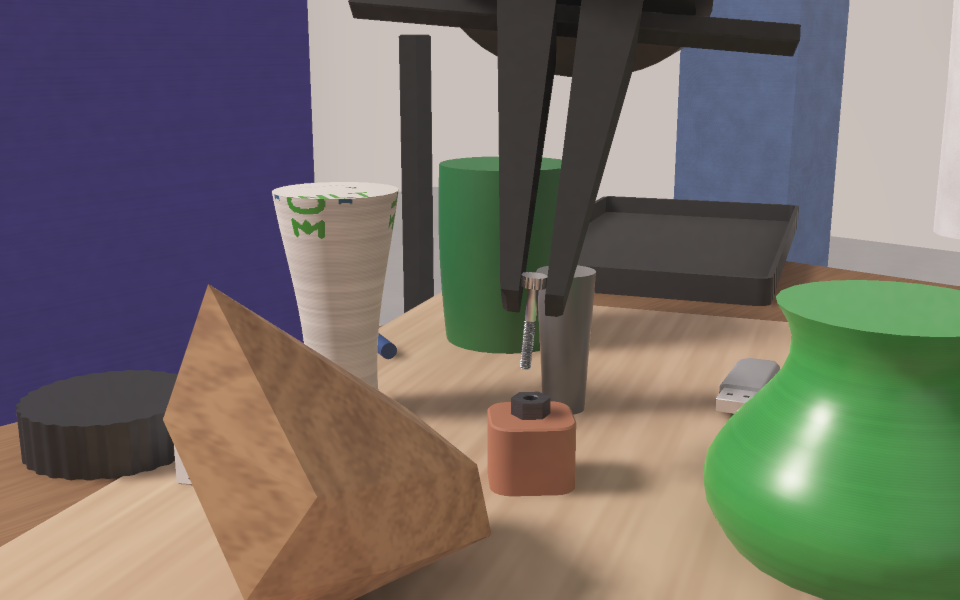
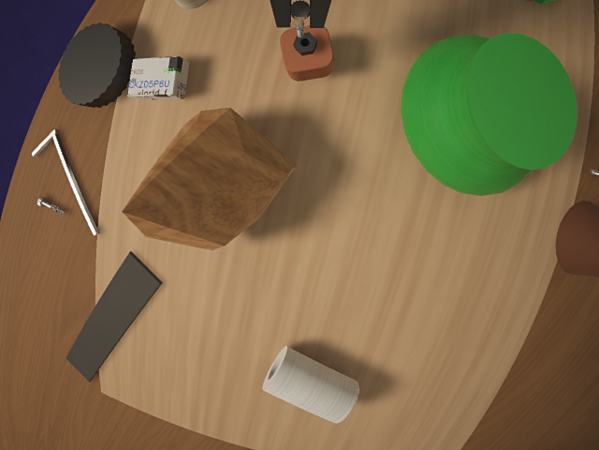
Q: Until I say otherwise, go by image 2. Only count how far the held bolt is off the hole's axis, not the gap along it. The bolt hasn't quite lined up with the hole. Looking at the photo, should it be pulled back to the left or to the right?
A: It should be pulled back to the right.
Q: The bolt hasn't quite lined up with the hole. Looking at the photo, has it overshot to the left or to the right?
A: It has overshot to the left.
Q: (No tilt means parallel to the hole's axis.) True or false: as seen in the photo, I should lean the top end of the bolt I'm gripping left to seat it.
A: True
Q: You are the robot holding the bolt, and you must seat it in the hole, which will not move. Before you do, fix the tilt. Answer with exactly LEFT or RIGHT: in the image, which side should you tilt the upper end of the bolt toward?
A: LEFT
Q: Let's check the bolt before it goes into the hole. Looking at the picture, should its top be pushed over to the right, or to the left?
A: Left
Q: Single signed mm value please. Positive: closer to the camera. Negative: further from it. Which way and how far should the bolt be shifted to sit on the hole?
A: 1.0
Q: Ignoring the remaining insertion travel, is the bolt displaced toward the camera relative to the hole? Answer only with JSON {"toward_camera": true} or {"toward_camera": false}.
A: {"toward_camera": false}
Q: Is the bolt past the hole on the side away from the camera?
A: Yes
